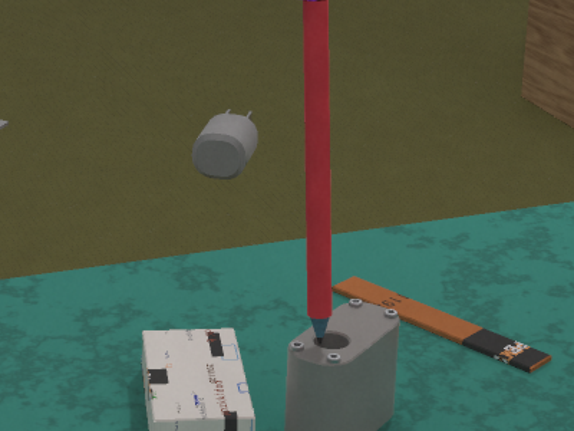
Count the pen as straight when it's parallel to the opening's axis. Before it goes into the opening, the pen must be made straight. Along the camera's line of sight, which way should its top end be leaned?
Toward the camera

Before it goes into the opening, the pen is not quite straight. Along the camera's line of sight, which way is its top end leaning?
Away from the camera

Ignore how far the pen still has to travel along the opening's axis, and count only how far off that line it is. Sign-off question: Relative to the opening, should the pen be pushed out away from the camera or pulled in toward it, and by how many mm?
Out away from the camera, 4.3 mm

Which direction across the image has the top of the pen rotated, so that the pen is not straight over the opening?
Left

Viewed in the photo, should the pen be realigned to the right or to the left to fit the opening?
Right

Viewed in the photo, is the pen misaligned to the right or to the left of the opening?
Left

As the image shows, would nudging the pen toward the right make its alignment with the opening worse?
No
